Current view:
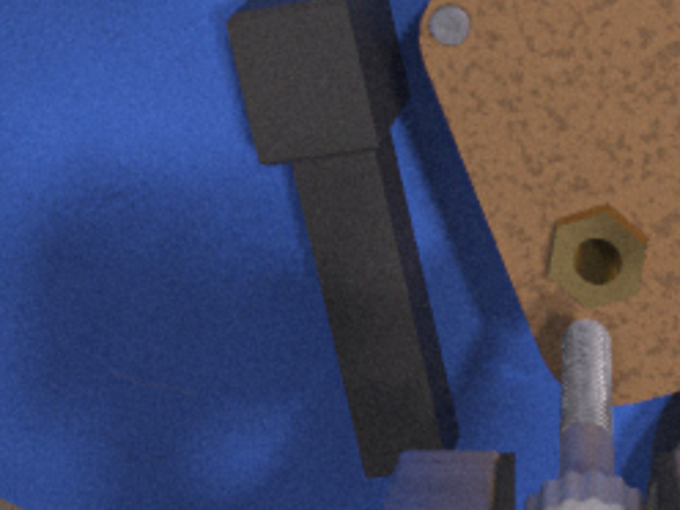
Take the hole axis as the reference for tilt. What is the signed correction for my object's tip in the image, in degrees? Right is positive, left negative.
7°
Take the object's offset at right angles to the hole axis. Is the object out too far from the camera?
Yes
